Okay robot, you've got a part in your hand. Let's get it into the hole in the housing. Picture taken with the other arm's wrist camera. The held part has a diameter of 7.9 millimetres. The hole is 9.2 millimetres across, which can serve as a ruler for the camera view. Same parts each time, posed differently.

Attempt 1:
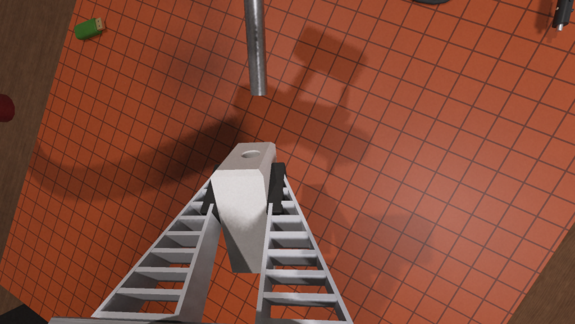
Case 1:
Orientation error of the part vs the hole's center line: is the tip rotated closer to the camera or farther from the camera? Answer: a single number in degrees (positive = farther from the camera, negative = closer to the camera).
2

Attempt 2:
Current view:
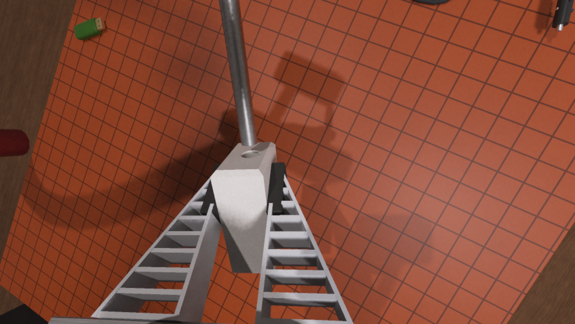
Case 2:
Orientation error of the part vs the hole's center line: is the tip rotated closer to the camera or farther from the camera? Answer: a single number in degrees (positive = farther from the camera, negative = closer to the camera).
0

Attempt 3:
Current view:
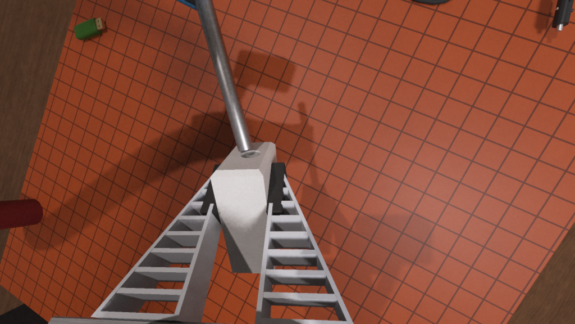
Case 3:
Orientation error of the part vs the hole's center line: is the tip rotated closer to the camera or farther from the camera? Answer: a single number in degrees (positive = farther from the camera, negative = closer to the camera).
-14

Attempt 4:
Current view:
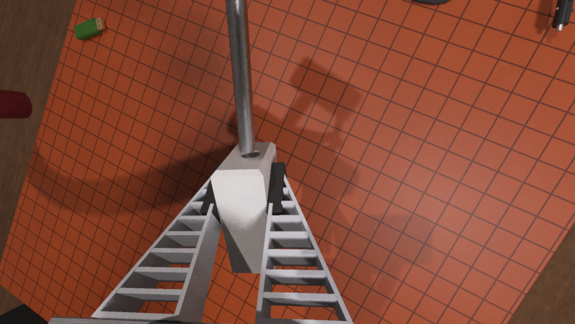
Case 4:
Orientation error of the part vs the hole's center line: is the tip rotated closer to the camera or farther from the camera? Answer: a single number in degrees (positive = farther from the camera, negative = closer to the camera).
6

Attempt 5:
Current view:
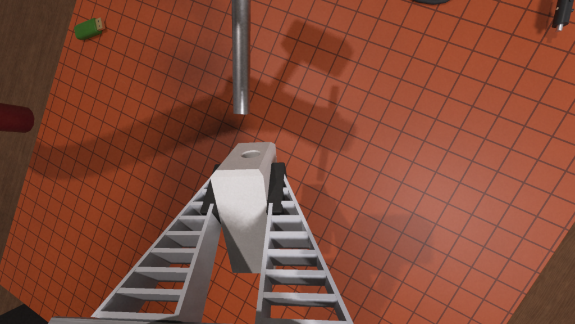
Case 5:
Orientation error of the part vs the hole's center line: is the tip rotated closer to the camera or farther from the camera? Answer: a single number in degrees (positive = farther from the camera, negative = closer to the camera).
-6

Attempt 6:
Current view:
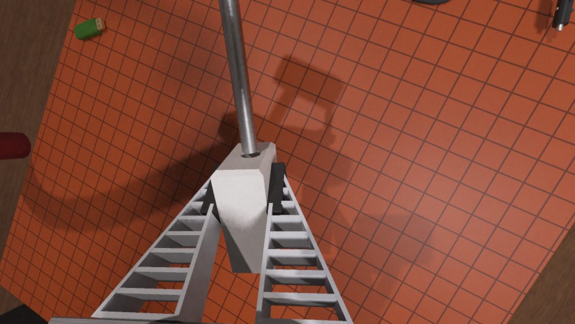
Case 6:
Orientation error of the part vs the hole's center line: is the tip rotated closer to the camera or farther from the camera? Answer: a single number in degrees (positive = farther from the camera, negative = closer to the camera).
0

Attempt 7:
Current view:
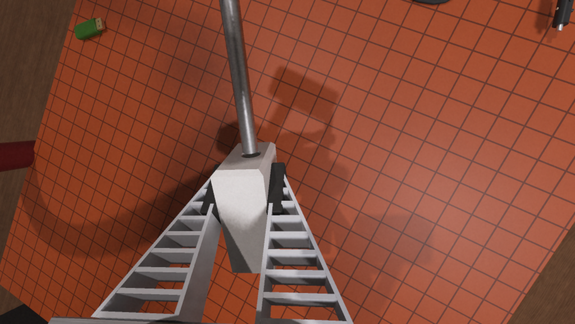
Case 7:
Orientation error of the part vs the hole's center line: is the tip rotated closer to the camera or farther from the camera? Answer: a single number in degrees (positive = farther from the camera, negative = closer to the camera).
0

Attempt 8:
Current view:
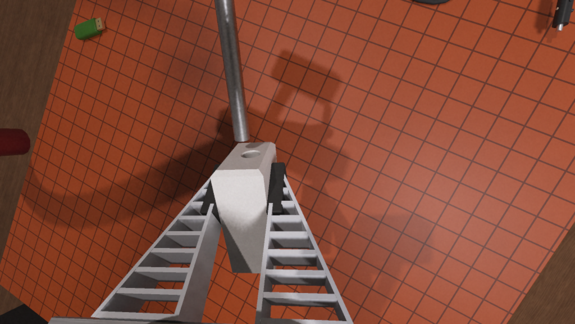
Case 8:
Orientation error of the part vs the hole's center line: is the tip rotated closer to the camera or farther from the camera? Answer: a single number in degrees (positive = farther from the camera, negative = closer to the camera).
2
